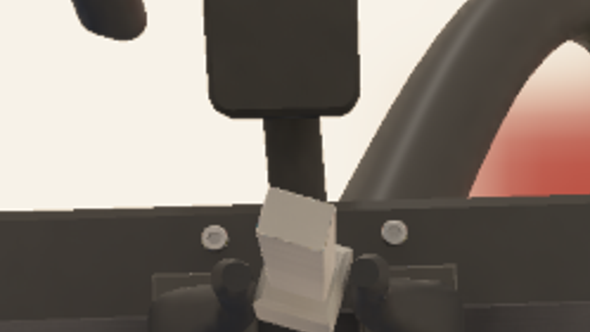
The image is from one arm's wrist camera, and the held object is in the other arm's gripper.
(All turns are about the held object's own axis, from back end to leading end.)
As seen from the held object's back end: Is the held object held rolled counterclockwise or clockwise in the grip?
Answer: counterclockwise
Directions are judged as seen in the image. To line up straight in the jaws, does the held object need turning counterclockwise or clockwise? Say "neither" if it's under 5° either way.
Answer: counterclockwise
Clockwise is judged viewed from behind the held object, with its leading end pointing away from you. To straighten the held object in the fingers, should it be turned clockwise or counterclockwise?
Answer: clockwise
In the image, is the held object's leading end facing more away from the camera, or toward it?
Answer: toward
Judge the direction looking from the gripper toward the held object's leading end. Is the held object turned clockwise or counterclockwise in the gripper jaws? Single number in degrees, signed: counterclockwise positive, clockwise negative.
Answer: 18.3
